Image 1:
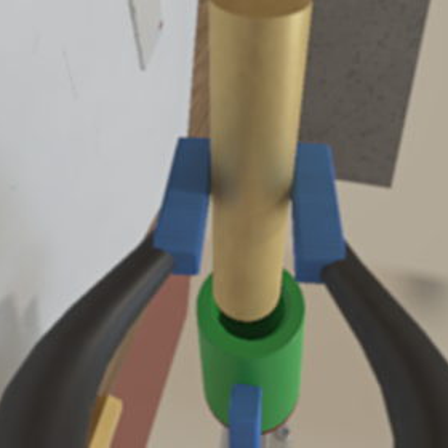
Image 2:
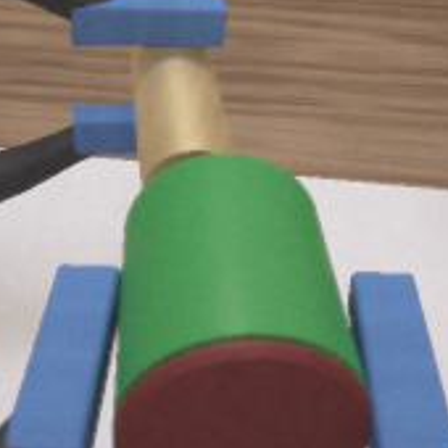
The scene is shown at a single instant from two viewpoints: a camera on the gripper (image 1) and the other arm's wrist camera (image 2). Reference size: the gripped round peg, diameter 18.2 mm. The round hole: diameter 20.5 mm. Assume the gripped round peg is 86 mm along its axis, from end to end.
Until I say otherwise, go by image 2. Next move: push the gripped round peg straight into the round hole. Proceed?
Not yet. Swing the gripped round peg's tail end 4° to the right and 3° away from the viewer, pivoting on its tip. Shift the gripped round peg 4.3 mm to the right. Then guide it straight in.
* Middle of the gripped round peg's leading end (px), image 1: (246, 287)
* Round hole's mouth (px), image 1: (250, 302)
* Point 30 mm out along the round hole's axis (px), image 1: (249, 228)
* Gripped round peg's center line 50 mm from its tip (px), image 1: (252, 149)
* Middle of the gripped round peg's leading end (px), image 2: (192, 191)
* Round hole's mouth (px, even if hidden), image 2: (221, 233)
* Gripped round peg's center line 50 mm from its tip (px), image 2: (170, 55)
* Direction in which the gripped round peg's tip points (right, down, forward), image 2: [0.15, 0.57, -0.81]
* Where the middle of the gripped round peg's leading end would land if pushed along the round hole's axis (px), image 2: (195, 236)
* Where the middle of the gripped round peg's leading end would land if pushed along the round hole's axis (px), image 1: (246, 316)

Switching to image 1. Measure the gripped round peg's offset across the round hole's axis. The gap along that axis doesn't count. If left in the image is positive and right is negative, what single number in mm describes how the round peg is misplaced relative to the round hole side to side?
+1.1 mm

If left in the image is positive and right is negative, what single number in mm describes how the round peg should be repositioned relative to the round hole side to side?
-1.1 mm

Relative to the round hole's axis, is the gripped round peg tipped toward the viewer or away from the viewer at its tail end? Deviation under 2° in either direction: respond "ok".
Toward

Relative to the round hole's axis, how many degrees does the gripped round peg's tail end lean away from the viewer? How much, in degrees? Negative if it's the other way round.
-4
